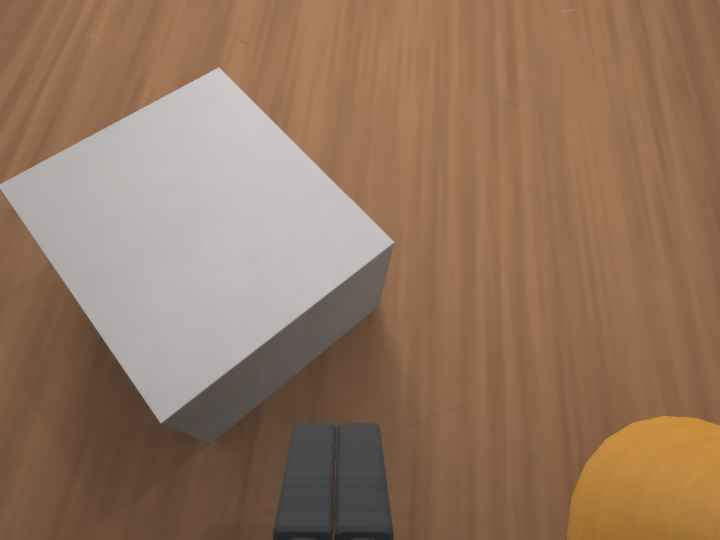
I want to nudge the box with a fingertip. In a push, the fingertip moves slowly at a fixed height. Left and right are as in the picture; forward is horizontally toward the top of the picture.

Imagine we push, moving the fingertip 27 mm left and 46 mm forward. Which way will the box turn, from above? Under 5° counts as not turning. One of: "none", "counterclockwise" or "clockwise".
none
